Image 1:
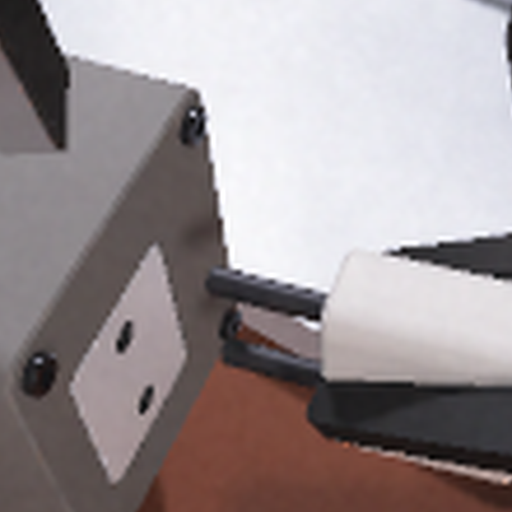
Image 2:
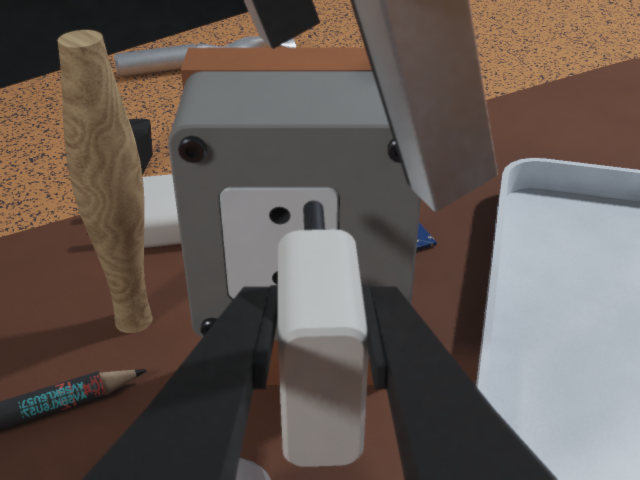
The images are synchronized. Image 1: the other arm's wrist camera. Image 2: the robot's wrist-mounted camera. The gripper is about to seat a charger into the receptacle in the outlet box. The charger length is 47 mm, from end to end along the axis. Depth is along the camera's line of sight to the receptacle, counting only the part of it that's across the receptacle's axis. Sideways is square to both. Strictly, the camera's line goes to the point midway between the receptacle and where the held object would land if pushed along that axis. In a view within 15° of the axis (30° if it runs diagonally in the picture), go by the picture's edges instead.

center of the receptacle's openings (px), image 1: (136, 369)
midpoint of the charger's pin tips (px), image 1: (217, 315)
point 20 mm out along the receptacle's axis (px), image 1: (255, 411)
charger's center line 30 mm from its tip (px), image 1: (416, 367)
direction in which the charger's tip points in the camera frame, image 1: [-0.94, -0.17, 0.30]
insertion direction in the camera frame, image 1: [-0.92, -0.20, 0.33]
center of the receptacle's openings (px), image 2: (280, 247)
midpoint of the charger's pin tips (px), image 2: (313, 242)
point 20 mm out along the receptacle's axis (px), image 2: (277, 303)
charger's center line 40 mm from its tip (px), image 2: (321, 375)
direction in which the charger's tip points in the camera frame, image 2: [-0.04, -0.60, 0.80]
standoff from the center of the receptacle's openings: 11.4 mm
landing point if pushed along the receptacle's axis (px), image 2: (313, 213)
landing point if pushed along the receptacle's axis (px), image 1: (148, 293)

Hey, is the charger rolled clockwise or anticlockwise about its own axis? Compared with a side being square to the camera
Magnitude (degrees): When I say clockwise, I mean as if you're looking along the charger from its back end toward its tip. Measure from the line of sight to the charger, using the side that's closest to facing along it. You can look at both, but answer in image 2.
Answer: clockwise, 2.6°

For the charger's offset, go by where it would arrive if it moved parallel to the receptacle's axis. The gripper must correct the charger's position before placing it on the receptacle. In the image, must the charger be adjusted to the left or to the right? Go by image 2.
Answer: To the left

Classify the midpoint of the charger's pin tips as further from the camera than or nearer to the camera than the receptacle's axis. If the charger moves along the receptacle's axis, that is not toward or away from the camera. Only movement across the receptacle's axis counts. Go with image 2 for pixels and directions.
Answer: nearer

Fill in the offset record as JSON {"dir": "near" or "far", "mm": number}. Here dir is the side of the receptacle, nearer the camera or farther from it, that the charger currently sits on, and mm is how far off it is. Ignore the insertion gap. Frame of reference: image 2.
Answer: {"dir": "near", "mm": 10.5}

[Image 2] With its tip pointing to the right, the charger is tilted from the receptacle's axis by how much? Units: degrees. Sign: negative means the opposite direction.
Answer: -2.6

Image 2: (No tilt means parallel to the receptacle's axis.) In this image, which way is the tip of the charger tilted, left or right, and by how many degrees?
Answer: Left, 2.6 degrees

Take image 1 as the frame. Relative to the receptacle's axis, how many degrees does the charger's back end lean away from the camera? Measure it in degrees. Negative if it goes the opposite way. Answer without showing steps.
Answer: 1.2
